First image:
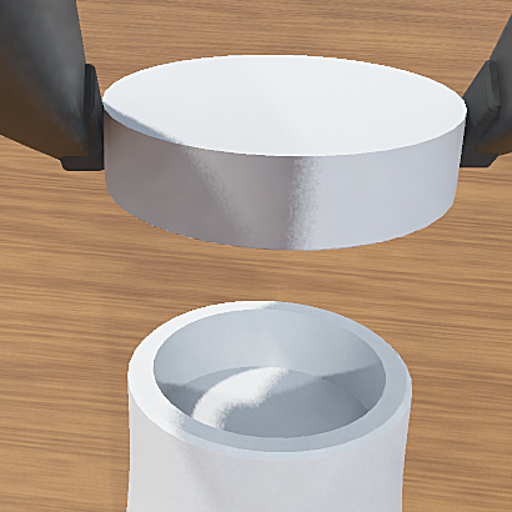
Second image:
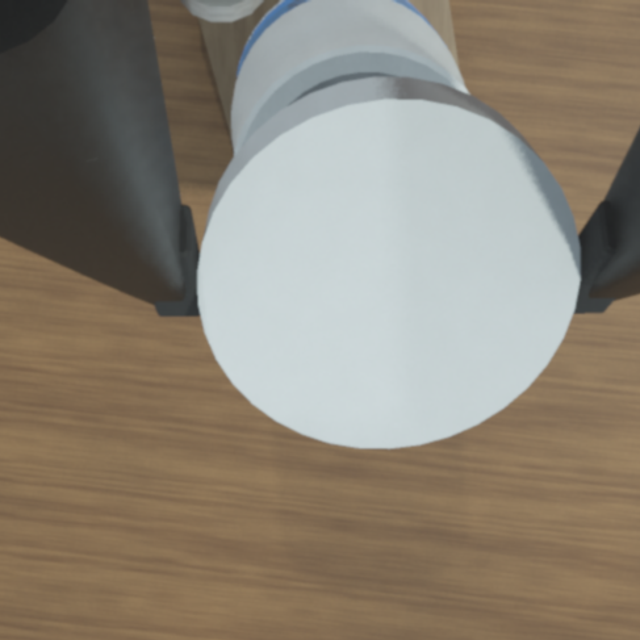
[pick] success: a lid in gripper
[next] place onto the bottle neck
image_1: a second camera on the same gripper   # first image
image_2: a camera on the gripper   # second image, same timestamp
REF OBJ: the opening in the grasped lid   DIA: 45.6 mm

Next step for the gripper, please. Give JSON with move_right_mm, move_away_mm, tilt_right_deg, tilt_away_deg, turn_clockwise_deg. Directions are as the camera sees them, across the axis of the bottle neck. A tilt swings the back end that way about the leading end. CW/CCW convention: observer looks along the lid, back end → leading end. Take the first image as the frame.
{"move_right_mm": -0.2, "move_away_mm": 0.0, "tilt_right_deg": 0, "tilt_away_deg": 0, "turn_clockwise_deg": 0}
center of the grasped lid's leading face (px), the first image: [276, 177]
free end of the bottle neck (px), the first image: [268, 366]
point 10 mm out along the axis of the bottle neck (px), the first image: [270, 311]
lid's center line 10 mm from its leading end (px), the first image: [279, 111]
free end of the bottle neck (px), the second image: [362, 182]
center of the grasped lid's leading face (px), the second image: [379, 255]
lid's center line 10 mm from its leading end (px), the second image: [385, 284]
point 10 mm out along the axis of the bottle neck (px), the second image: [367, 202]
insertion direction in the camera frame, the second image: [0.01, -0.50, 0.87]
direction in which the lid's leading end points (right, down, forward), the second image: [0.02, -0.50, 0.86]
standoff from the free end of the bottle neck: 32.4 mm
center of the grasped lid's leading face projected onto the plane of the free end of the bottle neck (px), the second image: [361, 182]
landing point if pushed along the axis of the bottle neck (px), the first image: [269, 366]
